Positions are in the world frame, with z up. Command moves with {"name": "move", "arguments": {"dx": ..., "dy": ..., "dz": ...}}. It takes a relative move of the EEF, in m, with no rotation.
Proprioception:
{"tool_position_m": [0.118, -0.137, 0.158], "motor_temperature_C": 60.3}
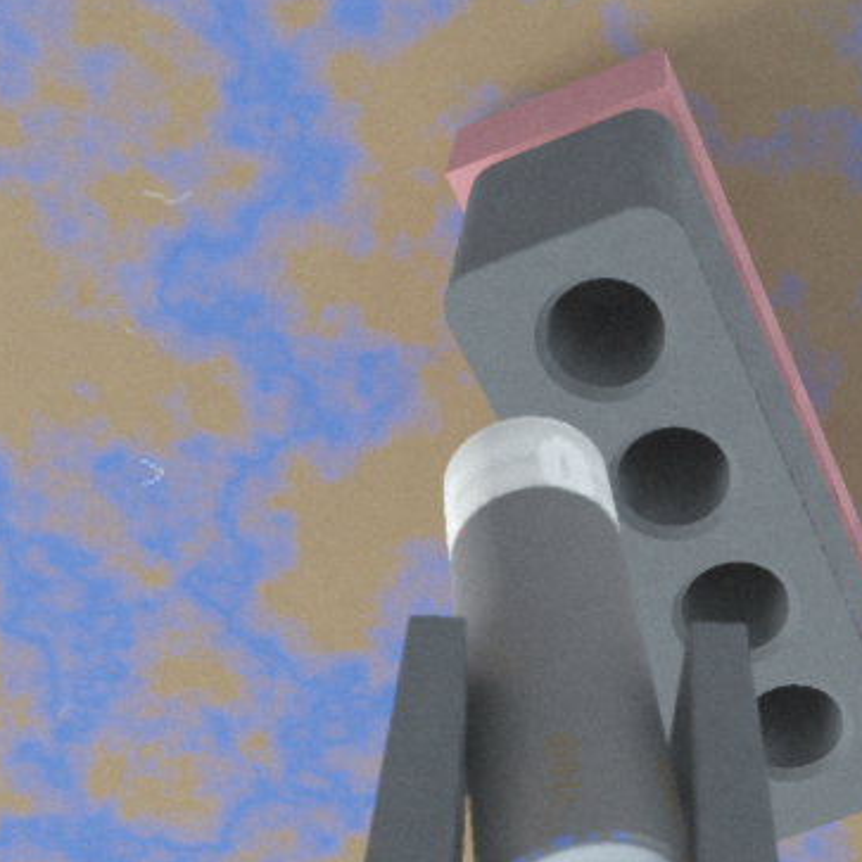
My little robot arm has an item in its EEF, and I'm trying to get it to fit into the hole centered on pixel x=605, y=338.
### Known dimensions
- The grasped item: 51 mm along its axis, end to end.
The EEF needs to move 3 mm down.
{"name": "move", "arguments": {"dx": 0.000, "dy": 0.000, "dz": -0.003}}
